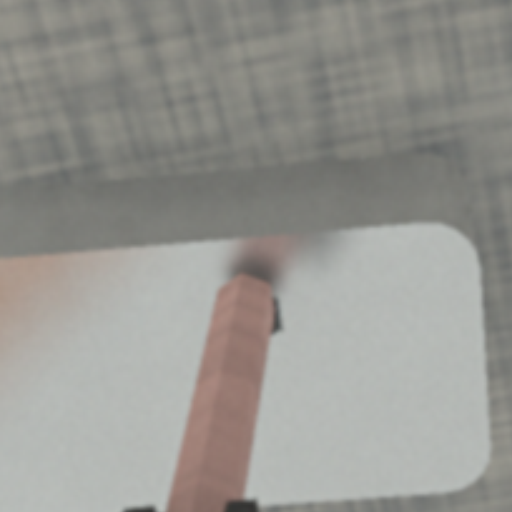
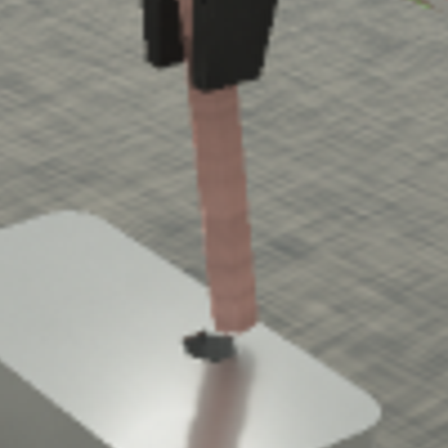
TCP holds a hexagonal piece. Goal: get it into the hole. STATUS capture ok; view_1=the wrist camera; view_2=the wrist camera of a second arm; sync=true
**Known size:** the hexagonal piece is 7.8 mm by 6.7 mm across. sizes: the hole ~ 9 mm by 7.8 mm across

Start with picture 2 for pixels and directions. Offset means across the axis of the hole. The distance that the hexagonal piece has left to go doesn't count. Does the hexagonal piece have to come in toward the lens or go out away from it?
in
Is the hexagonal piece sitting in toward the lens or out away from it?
out
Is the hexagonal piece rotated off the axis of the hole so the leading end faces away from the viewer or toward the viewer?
away
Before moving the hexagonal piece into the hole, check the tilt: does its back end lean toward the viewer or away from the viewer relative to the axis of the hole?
toward
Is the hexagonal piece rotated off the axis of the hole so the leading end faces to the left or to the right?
right
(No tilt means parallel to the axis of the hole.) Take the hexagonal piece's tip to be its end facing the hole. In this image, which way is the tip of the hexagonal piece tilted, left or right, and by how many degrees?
Right, 8 degrees
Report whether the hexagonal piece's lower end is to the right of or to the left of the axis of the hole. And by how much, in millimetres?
3.5 mm right
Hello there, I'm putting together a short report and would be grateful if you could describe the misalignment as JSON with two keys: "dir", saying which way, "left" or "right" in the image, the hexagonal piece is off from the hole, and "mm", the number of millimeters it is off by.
{"dir": "right", "mm": 3.5}
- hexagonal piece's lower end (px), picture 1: (246, 298)
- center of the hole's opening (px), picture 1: (249, 318)
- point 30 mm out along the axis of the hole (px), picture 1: (220, 424)
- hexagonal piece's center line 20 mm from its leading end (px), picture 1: (228, 390)
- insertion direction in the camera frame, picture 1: [0.01, -0.47, 0.88]
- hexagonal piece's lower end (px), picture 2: (234, 321)
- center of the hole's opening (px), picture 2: (210, 345)
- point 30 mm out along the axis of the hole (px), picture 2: (223, 172)
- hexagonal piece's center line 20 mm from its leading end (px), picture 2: (224, 213)
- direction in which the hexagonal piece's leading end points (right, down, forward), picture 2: [0.08, 0.74, 0.66]
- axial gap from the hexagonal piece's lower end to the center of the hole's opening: 3.3 mm
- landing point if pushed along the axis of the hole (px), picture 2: (233, 339)
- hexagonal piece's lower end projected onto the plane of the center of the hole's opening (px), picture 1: (249, 289)
